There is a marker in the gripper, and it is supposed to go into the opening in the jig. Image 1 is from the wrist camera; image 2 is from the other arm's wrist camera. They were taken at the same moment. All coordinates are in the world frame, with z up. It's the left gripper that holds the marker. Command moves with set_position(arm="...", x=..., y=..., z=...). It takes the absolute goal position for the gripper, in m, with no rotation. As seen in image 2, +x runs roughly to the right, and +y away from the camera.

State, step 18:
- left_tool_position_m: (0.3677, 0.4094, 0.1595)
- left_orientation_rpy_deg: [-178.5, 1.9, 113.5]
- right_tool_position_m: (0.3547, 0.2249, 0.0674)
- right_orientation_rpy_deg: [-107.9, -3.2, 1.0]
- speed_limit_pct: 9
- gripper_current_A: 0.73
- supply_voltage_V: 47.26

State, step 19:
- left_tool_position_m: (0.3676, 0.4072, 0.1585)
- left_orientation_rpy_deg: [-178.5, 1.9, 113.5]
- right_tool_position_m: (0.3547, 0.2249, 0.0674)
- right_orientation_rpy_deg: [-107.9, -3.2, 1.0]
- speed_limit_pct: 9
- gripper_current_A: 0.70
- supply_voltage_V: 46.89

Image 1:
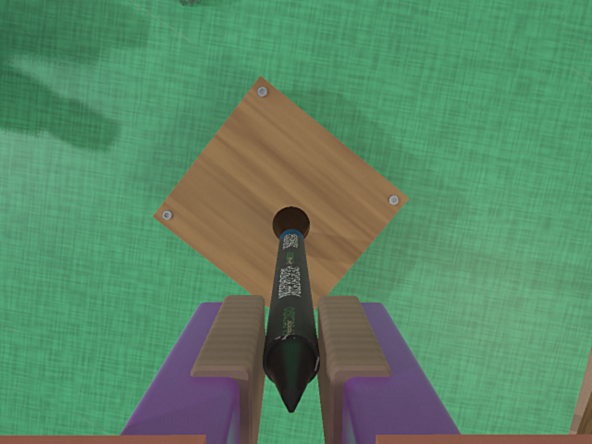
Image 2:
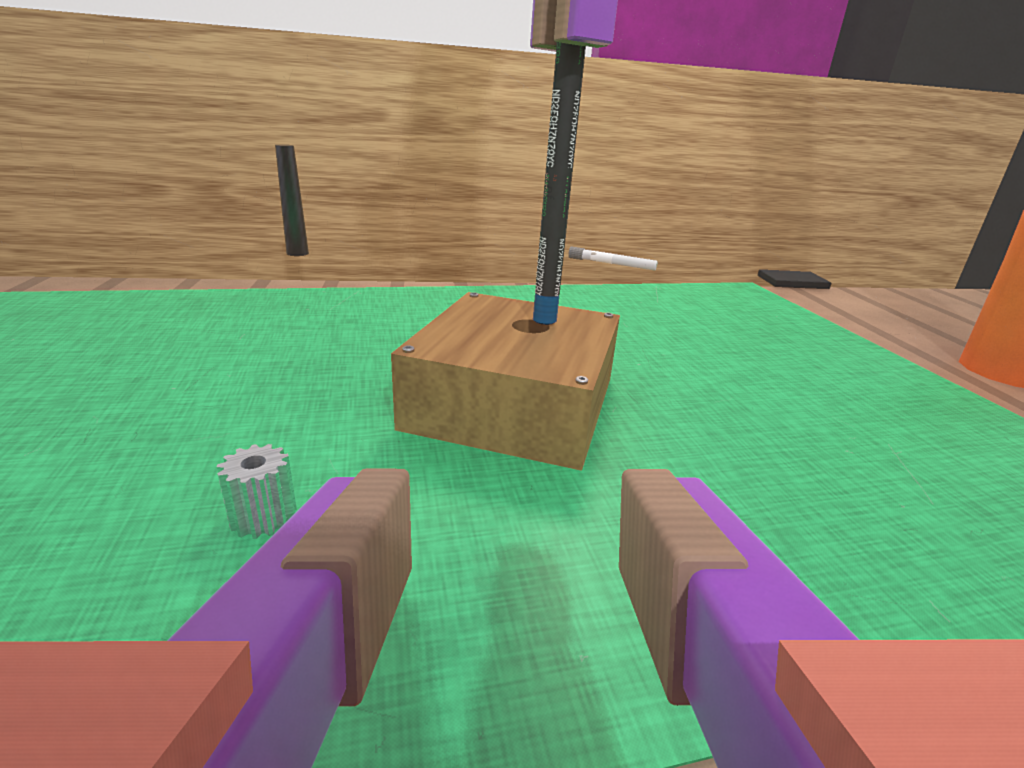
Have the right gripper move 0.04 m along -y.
set_position(arm="right", x=0.3547, y=0.1849, z=0.0674)
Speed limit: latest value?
9%
